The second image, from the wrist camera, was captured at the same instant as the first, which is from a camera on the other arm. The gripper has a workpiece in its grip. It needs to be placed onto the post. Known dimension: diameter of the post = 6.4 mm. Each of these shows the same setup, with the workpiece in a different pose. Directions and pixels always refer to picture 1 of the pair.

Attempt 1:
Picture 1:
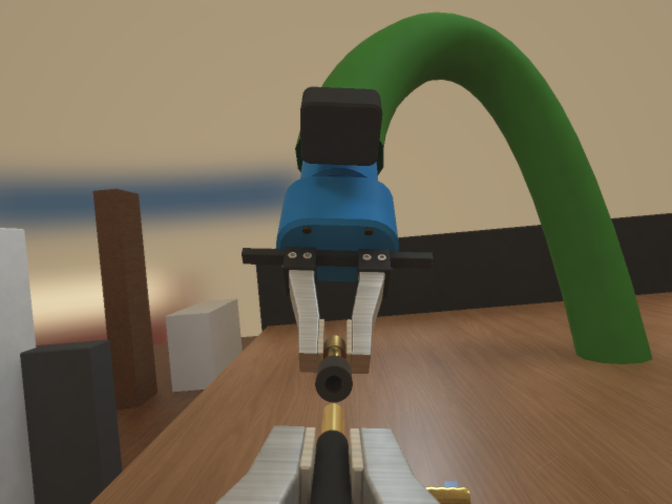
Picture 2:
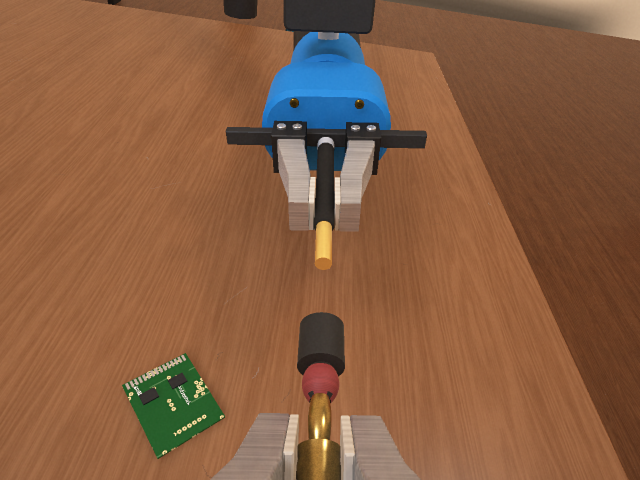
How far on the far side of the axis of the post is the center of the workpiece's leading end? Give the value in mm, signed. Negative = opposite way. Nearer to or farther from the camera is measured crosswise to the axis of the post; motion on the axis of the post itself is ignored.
0.0
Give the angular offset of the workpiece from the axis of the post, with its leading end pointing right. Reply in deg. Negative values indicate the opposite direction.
0

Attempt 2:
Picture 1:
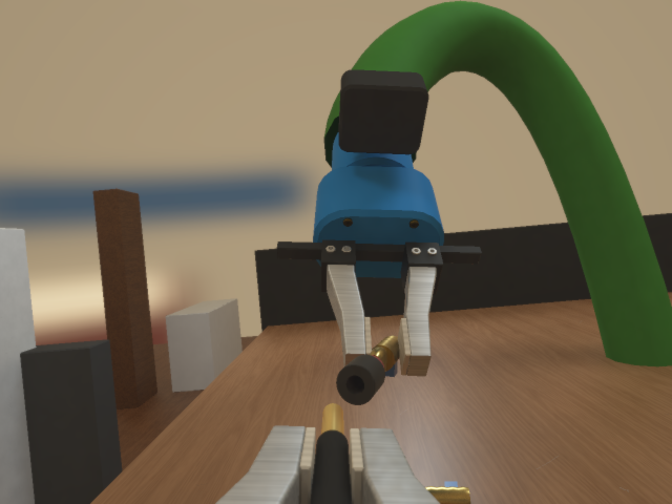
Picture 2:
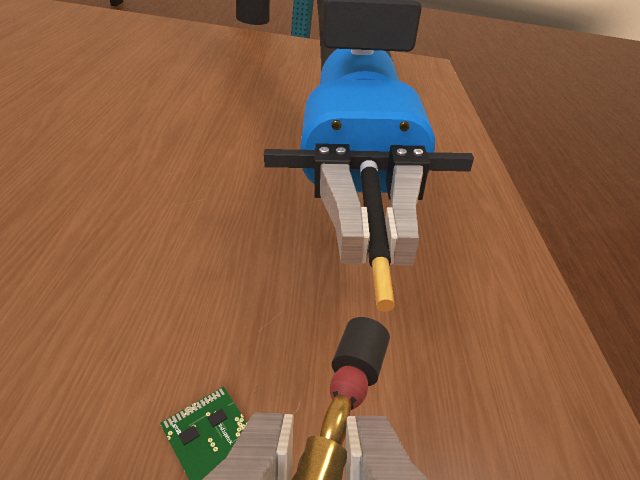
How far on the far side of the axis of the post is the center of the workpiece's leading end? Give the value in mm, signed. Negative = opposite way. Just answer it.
-3.8
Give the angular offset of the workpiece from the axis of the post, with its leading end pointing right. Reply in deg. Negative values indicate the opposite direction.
-19

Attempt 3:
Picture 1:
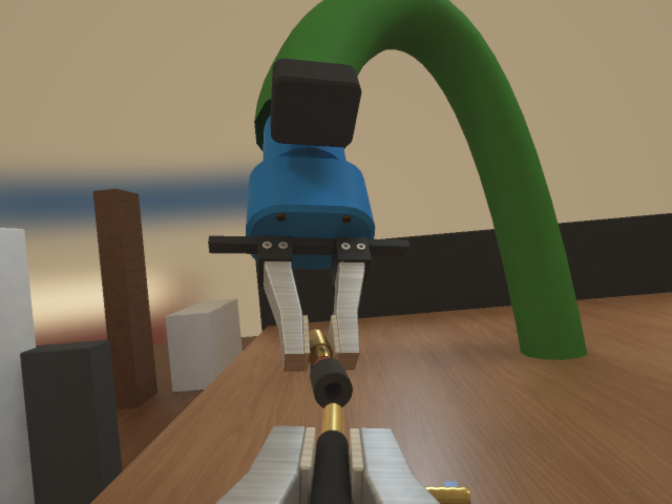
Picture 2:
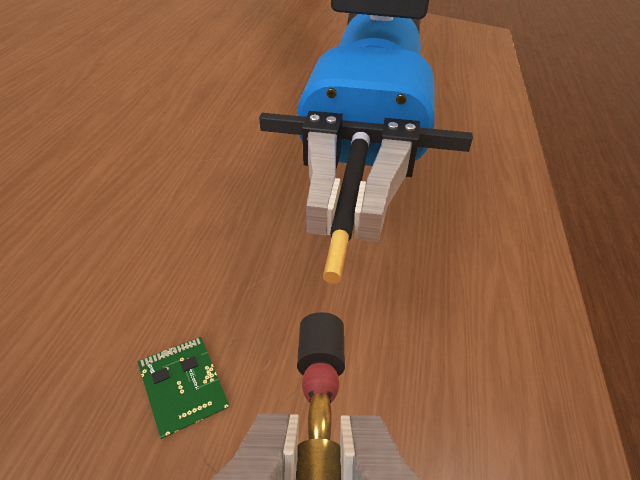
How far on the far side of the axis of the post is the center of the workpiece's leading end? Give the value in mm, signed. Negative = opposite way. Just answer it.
0.0
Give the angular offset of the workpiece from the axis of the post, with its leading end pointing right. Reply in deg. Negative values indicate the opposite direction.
9

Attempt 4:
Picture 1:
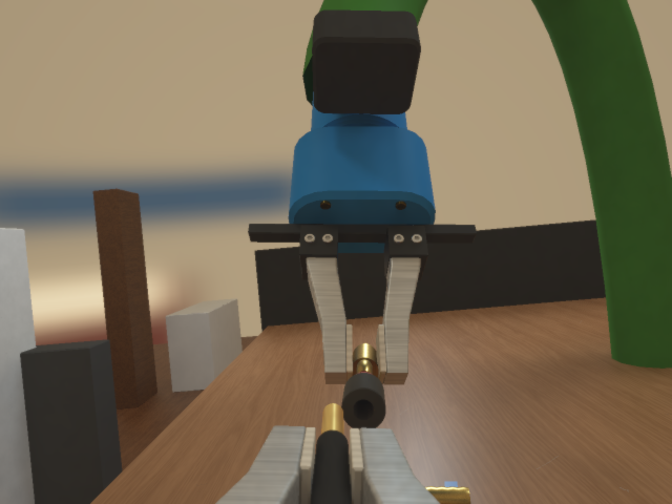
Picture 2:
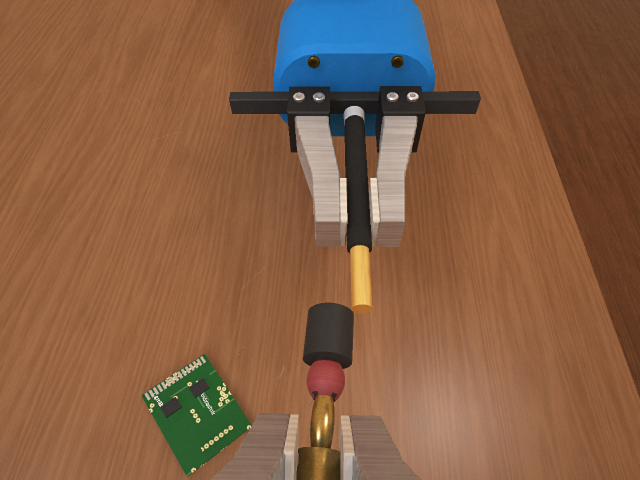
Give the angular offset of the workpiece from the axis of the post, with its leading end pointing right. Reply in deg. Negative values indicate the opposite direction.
-4

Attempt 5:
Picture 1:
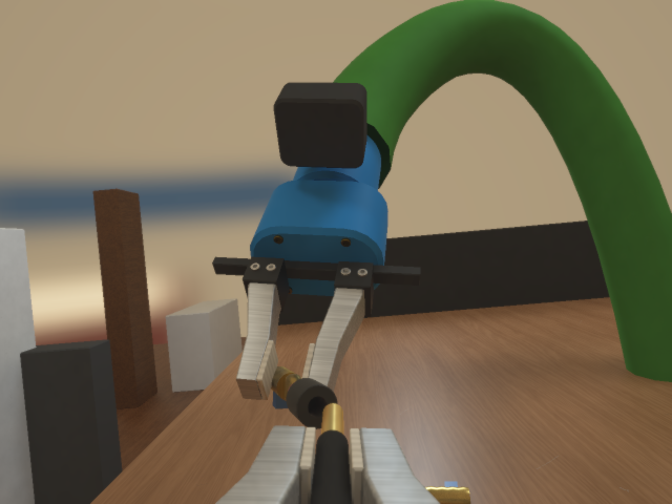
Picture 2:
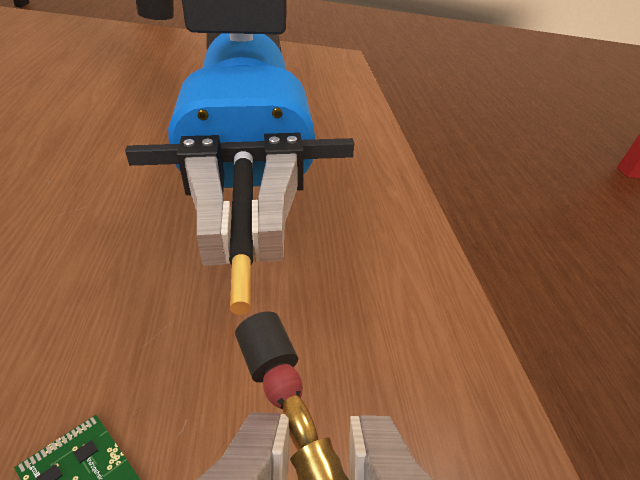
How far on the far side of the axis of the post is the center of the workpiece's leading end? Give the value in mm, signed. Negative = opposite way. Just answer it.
0.8
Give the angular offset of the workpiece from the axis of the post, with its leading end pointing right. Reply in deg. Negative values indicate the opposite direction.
19
